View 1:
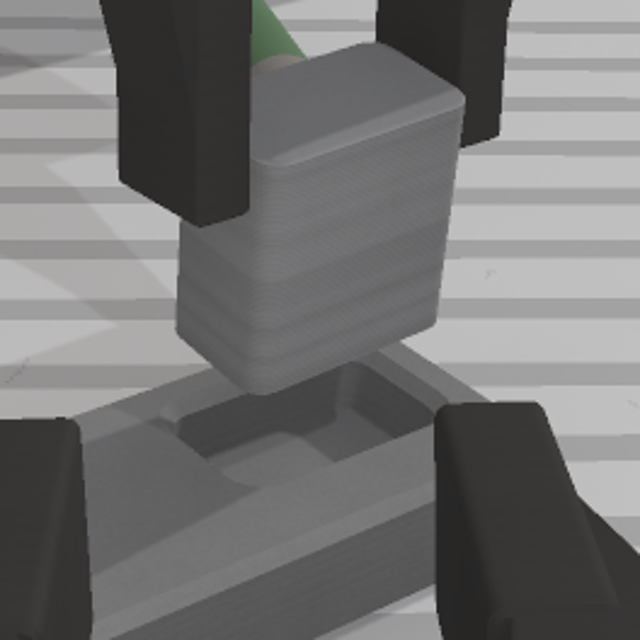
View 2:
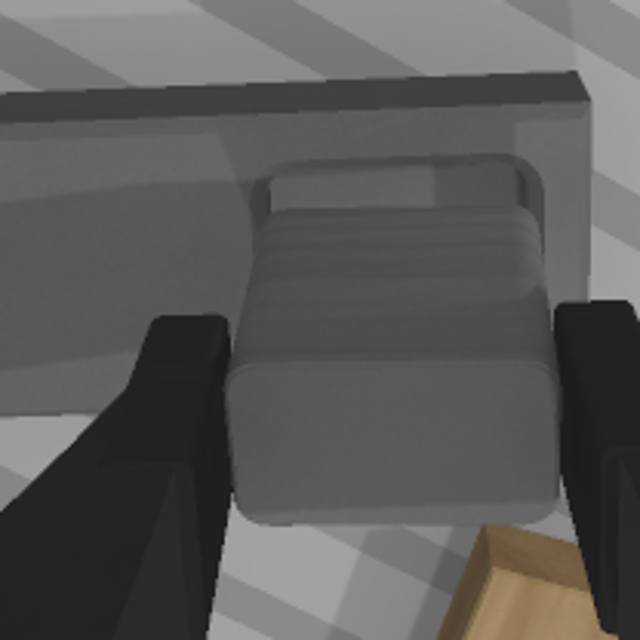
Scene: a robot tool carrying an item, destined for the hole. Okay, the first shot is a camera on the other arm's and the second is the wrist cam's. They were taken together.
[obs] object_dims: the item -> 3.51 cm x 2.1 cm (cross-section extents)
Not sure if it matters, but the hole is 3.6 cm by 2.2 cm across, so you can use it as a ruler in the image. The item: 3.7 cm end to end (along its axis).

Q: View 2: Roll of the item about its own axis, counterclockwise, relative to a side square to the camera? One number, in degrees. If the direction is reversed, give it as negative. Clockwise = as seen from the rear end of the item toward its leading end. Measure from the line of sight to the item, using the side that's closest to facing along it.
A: +4
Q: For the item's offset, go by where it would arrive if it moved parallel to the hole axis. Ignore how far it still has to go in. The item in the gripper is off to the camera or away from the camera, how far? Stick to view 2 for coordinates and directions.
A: To the camera, 1.1 mm.
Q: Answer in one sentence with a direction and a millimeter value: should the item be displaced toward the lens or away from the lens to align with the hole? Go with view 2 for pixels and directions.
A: It should be displaced 1.1 mm away from the lens.
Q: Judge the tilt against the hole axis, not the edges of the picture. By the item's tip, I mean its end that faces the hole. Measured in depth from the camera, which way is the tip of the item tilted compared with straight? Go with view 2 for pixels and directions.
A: Toward the camera
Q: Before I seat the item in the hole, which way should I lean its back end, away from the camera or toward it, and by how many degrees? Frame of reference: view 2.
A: Toward the camera, by 5 degrees.
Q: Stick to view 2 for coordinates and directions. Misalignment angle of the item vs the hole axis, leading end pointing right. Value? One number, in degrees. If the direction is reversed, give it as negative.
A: +3
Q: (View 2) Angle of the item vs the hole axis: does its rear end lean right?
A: no
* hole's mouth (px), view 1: [306, 410]
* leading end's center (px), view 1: [306, 326]
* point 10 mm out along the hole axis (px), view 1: [309, 351]
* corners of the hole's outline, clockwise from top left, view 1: [162, 412], [352, 344], [448, 408], [253, 485]
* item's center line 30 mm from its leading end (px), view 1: [322, 146]
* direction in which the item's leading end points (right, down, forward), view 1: [-0.05, 0.83, 0.55]
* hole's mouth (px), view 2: [398, 245]
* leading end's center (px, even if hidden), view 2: [400, 278]
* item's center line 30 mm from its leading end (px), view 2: [395, 409]
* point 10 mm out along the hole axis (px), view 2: [399, 274]
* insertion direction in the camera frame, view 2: [0.00, -0.35, 0.94]
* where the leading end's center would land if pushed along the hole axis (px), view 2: [398, 238]
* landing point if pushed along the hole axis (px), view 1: [301, 406]
